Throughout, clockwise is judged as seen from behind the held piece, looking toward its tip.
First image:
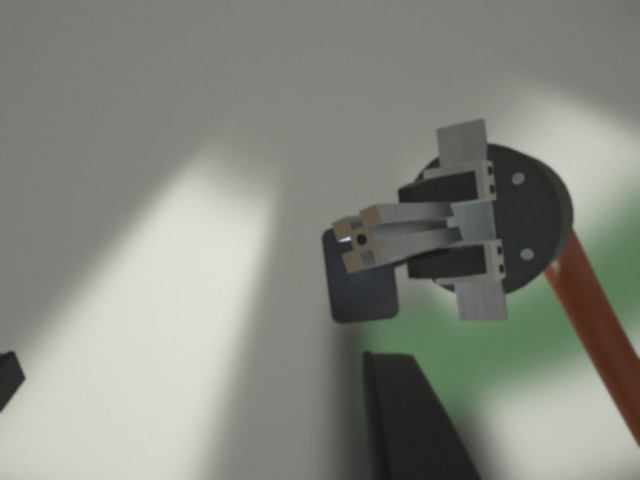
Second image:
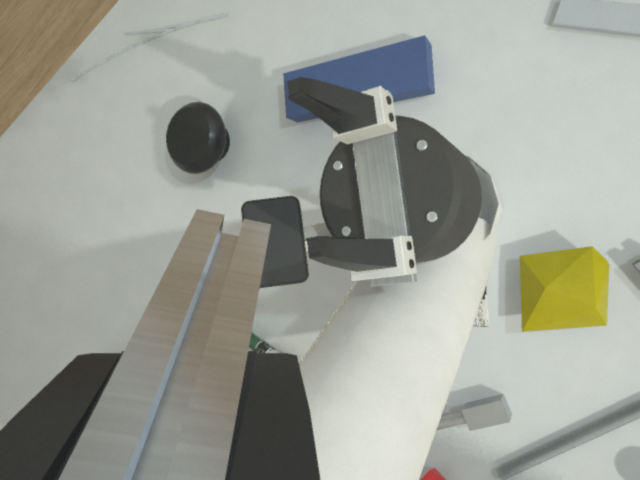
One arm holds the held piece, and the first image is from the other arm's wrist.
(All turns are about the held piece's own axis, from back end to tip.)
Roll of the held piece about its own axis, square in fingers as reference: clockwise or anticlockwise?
Clockwise
